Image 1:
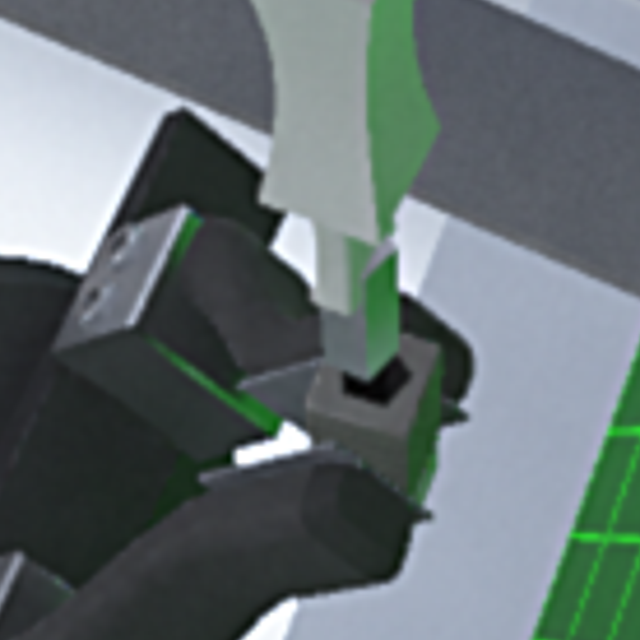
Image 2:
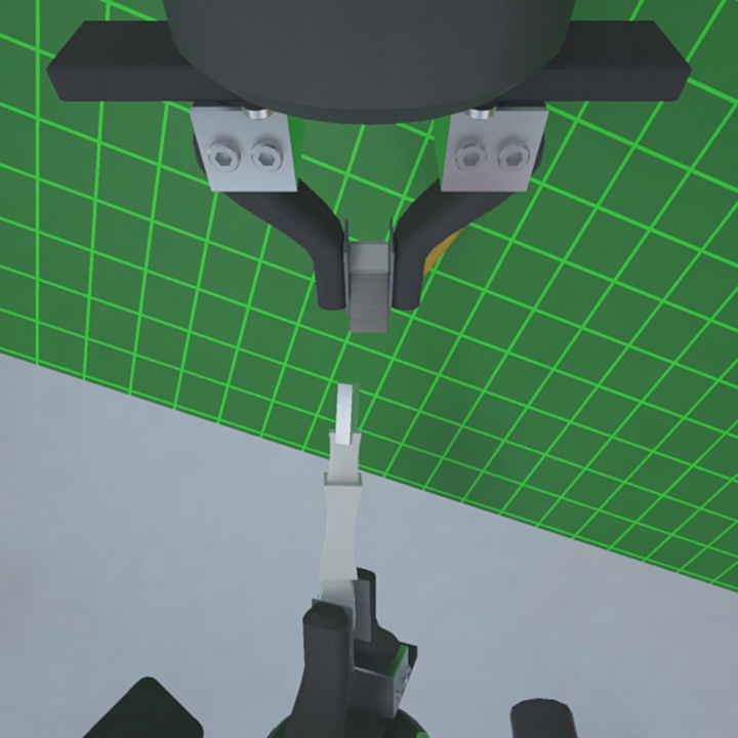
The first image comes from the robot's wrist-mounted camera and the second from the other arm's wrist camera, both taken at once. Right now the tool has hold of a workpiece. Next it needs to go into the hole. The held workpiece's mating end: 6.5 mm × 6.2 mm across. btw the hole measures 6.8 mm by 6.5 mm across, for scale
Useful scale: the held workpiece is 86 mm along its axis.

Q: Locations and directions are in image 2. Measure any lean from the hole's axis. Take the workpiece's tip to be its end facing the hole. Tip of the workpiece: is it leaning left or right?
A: Right.
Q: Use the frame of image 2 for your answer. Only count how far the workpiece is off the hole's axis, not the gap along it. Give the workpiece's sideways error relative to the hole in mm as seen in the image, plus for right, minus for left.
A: -6 mm
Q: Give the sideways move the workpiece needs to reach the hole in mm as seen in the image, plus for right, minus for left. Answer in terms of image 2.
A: +6 mm
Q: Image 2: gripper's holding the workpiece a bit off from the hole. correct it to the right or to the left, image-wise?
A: to the right
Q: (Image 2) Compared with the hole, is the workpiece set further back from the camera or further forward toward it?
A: Further back
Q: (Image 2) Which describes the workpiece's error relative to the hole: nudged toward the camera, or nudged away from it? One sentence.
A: It's nudged away from the camera.
